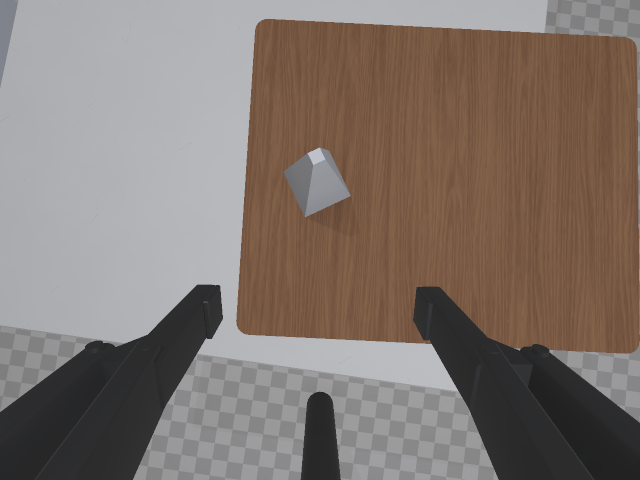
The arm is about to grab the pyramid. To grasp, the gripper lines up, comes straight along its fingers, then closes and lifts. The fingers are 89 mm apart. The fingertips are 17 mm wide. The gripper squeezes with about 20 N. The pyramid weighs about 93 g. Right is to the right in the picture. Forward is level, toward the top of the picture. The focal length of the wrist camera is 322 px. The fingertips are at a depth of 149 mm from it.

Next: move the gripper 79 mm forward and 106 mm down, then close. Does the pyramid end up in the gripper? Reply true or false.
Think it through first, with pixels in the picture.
Open fingertips: [263, 185] and [374, 186]
Their height above the table: 75 mm
Way in: clear.
Between the pads: nothing. They close 1 mm to the side of it.
Answer: false
